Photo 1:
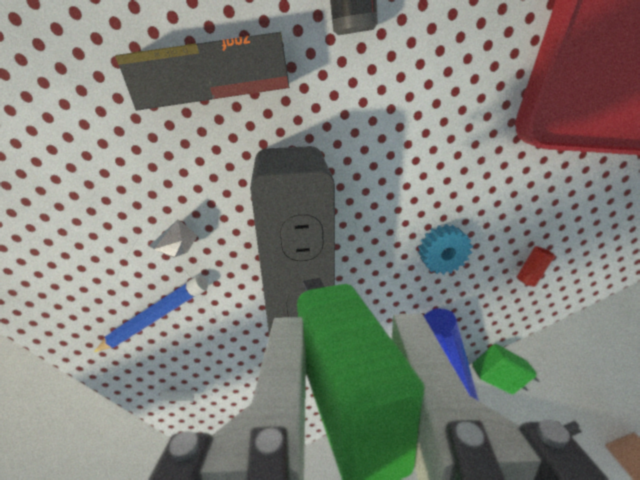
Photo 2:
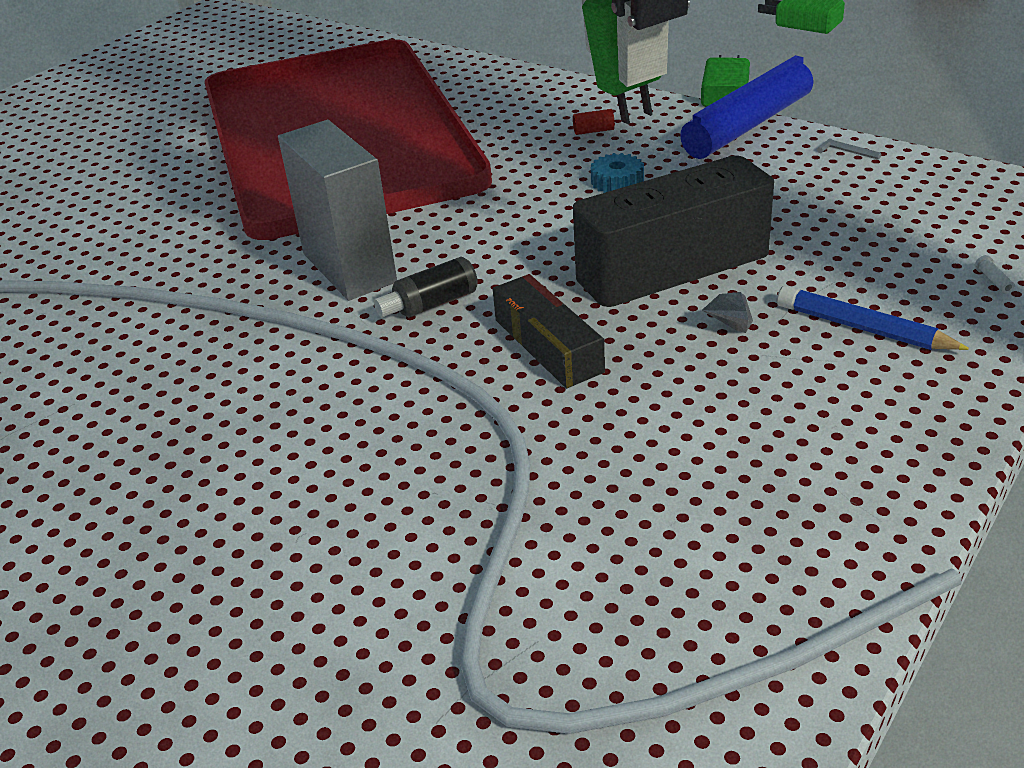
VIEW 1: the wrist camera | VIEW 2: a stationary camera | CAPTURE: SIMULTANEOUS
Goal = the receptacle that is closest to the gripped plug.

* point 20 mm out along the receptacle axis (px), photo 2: (638, 164)
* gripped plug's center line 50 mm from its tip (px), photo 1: (366, 404)
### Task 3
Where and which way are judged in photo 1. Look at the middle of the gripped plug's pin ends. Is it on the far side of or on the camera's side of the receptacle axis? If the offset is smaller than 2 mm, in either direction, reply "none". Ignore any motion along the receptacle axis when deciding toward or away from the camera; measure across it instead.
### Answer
none
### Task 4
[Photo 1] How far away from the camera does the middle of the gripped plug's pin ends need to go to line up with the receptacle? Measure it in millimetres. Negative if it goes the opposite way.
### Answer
0.6
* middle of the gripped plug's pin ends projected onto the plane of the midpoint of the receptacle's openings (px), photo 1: (302, 237)
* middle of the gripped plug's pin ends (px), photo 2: (637, 118)
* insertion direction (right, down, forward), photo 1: [-0.12, -0.48, 0.87]
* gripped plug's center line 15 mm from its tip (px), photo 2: (631, 89)
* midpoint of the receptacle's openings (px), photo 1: (302, 238)
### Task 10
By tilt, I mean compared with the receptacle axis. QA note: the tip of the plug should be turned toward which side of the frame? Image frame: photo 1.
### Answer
Right
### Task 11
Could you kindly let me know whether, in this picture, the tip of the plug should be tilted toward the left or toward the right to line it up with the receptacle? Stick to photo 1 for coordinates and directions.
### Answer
The tip should be tilted toward the right.
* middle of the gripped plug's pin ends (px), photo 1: (311, 295)
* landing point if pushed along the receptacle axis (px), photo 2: (637, 199)
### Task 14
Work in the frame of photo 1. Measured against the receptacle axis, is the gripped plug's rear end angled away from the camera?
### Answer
no
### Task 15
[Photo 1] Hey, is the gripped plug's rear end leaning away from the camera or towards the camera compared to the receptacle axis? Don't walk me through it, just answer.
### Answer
towards
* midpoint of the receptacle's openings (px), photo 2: (638, 199)
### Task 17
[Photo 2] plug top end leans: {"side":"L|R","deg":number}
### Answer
{"side":"L","deg":9}
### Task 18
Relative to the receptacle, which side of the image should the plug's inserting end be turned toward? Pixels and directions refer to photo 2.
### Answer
Left
